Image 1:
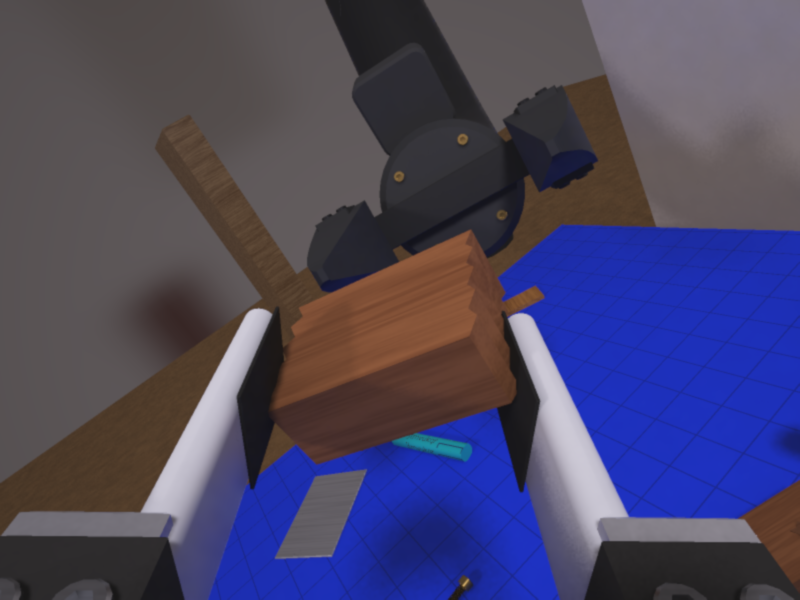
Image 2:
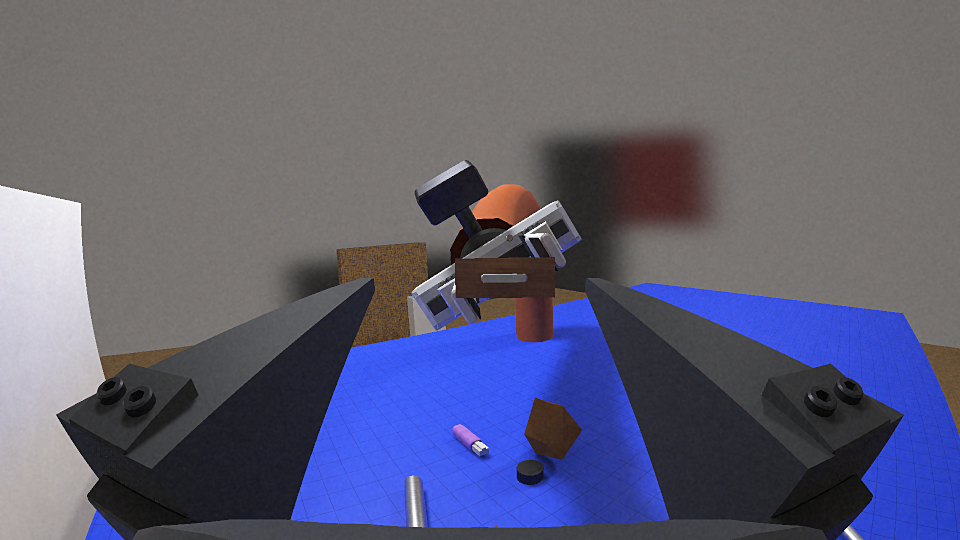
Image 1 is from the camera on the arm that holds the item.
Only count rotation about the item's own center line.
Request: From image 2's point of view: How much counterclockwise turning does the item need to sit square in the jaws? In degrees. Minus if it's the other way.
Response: +31
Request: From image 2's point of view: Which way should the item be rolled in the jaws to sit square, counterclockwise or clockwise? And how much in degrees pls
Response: 31 deg counterclockwise
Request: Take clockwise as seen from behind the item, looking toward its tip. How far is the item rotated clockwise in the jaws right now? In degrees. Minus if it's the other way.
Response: -31
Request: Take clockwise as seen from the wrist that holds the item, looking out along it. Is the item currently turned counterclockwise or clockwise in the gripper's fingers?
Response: counterclockwise
